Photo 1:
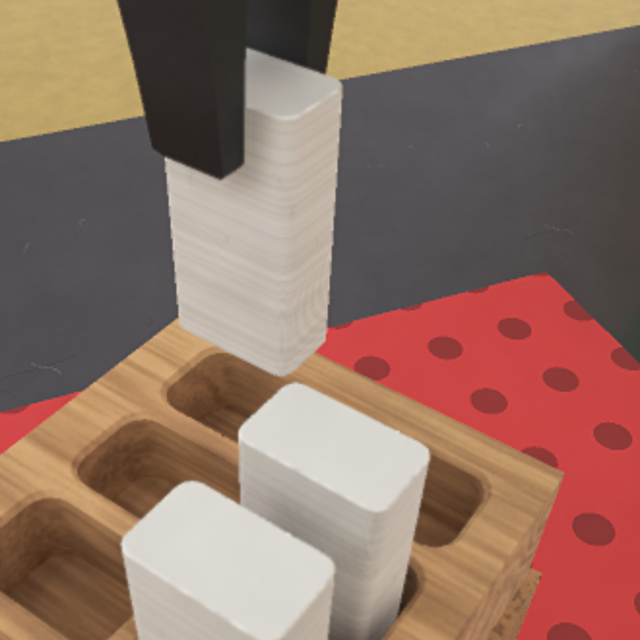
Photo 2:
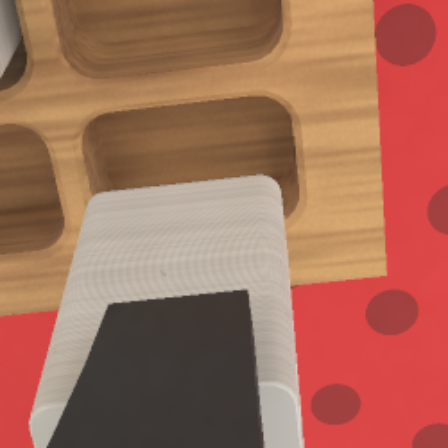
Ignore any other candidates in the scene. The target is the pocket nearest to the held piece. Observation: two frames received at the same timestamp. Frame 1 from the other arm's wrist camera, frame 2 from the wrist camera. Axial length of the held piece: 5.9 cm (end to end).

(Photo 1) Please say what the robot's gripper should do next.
It's lined up and straight, so push it straight in.
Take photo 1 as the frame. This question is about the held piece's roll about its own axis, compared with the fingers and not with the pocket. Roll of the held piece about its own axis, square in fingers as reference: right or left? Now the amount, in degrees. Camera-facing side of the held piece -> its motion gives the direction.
0°
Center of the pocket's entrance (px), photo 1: (246, 398)
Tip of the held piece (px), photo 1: (252, 331)
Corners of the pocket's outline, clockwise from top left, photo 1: (155, 394), (218, 342), (337, 402), (278, 462)
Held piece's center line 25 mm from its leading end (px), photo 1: (251, 237)
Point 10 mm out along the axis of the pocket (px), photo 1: (246, 367)
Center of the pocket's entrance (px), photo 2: (191, 173)
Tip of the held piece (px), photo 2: (189, 235)
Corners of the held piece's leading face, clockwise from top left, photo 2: (83, 193), (279, 171), (290, 276), (104, 295)
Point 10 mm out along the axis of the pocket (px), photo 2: (189, 197)
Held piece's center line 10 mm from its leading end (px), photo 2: (186, 264)
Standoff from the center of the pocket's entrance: 20 mm
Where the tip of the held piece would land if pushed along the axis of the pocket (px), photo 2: (192, 186)
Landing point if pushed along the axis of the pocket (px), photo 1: (252, 393)
